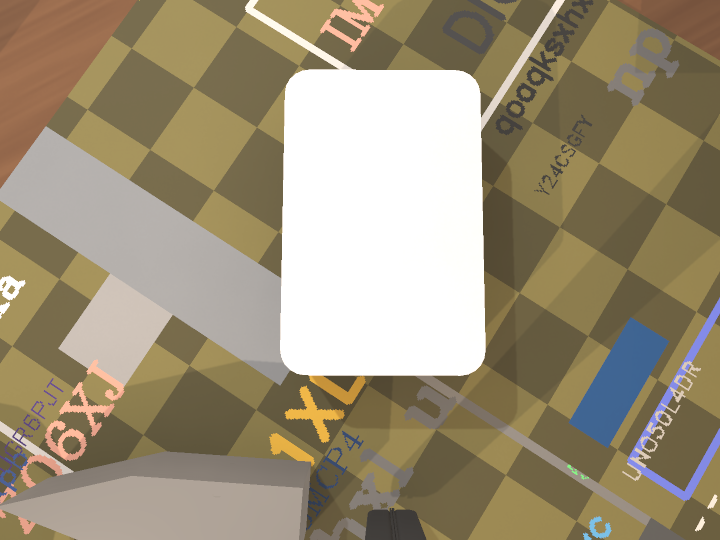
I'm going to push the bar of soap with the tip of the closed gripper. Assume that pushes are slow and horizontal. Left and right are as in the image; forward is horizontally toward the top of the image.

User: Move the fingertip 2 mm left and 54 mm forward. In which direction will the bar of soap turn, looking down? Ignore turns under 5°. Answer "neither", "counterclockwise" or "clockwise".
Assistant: neither
